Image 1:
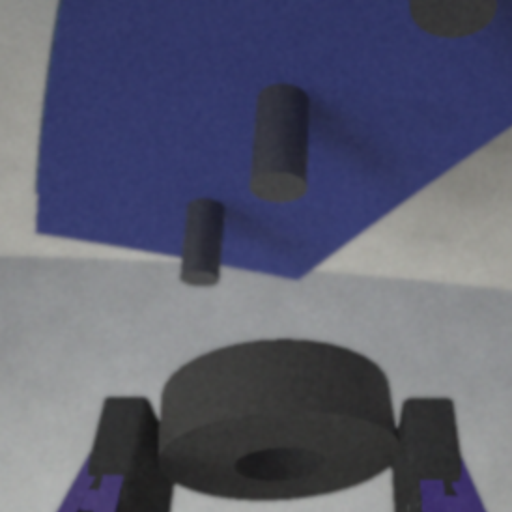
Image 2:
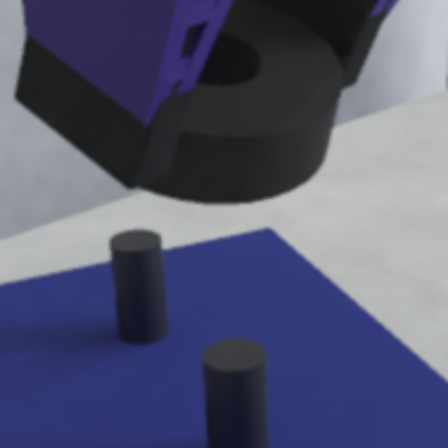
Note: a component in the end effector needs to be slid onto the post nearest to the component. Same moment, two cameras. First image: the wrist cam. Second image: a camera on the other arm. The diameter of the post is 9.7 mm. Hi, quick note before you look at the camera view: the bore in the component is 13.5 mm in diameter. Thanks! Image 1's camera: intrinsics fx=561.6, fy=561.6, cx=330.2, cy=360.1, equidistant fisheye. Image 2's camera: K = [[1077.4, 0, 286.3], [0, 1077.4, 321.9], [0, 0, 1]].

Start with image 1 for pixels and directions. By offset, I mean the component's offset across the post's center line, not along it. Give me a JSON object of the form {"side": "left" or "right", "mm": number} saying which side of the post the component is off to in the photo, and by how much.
{"side": "right", "mm": 0.7}
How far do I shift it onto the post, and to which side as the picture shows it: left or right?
0.7 mm to the left
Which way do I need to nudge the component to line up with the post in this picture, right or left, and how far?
Left, 0.7 mm
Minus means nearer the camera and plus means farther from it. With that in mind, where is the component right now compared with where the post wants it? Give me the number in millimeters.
+3.7 mm
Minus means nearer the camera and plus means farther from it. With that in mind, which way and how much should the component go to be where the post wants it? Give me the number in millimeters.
-3.7 mm
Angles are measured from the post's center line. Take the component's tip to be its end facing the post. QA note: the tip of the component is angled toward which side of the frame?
Left
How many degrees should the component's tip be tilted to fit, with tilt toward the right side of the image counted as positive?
4.0°
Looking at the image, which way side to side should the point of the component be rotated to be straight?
Right
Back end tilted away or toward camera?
toward
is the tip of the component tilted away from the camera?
yes
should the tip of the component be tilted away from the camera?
no
